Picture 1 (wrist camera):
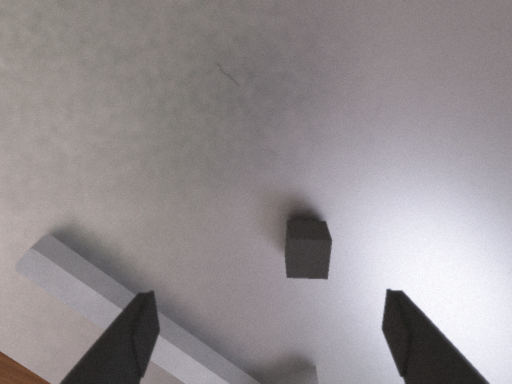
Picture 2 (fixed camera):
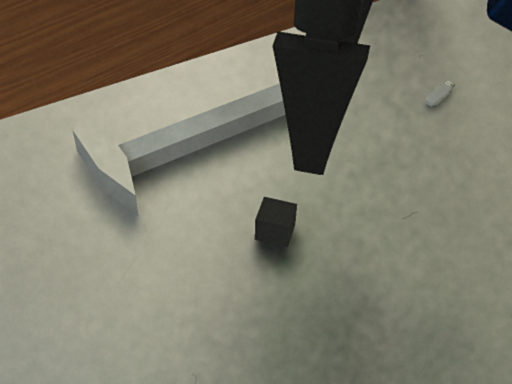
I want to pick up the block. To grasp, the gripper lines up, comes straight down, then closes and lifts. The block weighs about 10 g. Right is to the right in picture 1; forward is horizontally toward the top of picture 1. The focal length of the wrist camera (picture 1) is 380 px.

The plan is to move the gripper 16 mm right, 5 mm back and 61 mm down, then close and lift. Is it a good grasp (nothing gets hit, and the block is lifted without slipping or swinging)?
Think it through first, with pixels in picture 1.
Open fingertips: (222, 236) and (379, 234)
Their height above the table: 24 mm
Way in: clear.
Between the pads: nothing. They close 3 mm short of it.
Answer: No.
